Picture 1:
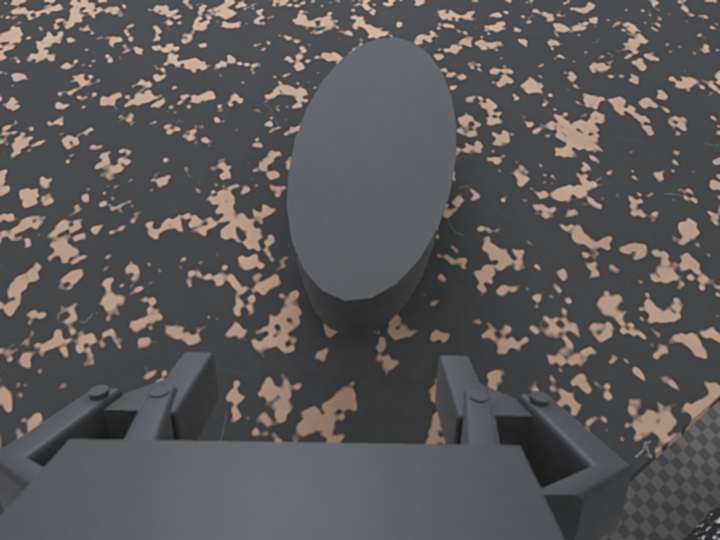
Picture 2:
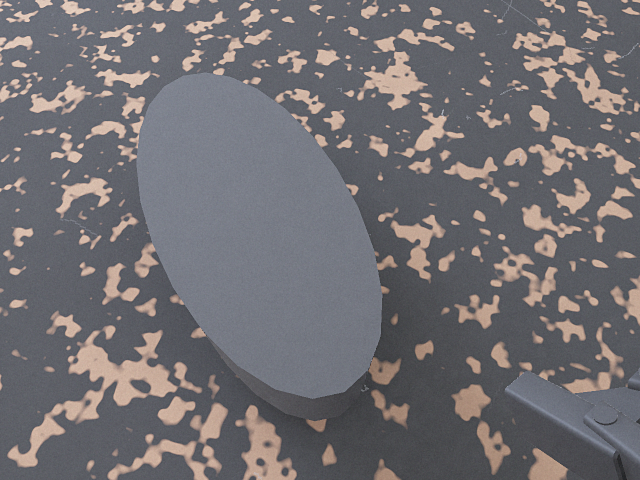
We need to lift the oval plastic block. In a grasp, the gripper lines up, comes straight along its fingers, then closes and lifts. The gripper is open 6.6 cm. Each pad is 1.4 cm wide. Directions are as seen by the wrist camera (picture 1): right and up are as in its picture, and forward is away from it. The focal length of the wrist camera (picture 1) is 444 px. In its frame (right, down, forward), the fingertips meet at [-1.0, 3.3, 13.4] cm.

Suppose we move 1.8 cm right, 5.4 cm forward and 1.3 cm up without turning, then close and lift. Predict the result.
It slips out as the fingers close.

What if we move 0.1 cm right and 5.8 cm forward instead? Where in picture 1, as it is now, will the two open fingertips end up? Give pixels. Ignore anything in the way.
[262, 344] and [415, 346]

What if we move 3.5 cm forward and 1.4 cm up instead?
[246, 318] and [420, 321]

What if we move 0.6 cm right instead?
[236, 376] and [455, 379]

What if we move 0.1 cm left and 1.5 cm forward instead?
[228, 365] and [425, 368]

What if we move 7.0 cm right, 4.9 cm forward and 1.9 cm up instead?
[426, 301] and [587, 303]

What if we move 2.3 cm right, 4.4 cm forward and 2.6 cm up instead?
[310, 286] and [475, 288]

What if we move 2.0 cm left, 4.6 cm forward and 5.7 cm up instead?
[204, 207] and [366, 209]
